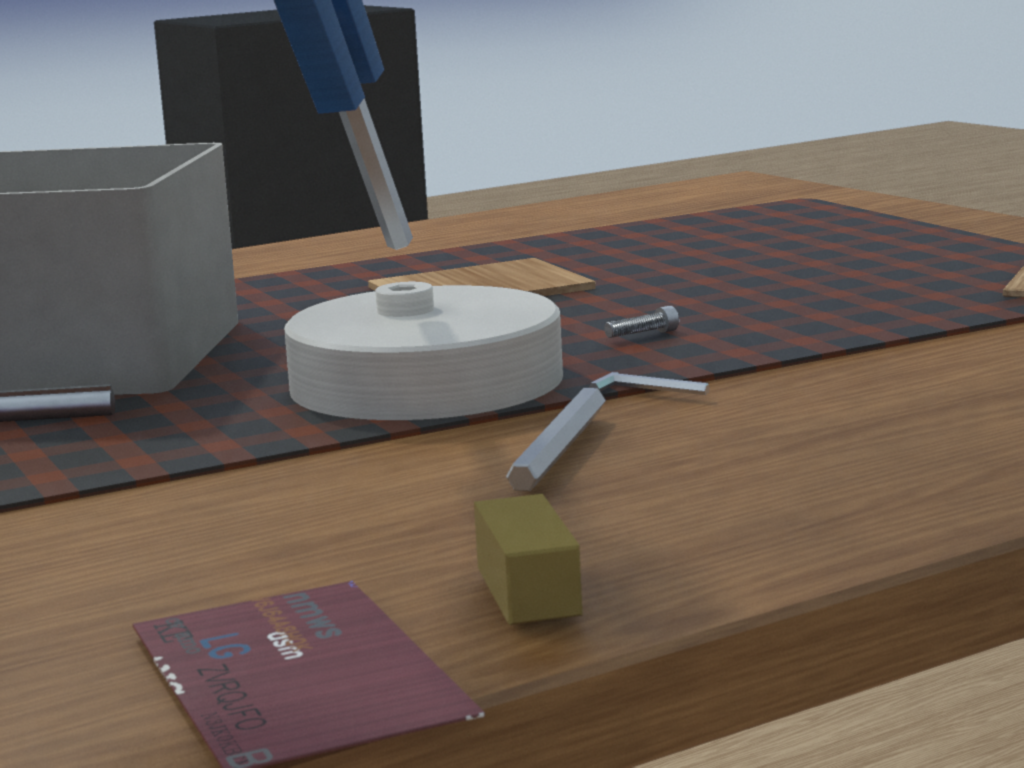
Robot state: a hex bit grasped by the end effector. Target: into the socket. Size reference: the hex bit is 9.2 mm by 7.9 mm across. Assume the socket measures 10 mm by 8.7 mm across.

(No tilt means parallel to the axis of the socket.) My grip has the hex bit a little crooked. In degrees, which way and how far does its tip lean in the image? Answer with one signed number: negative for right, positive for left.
-14°
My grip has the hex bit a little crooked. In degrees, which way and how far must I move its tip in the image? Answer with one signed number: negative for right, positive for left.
14°
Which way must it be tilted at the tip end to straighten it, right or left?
left
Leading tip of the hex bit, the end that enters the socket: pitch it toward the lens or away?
Toward the lens
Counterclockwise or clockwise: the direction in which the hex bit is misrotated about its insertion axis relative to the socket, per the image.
counterclockwise
